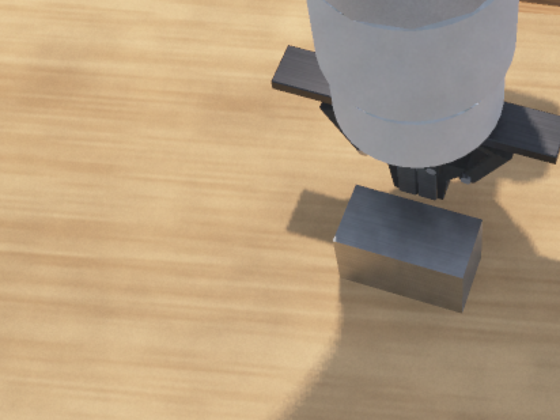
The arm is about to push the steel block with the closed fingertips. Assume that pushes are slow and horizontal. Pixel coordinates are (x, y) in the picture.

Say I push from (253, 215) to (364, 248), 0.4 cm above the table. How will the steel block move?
It slides along with almost no turn.
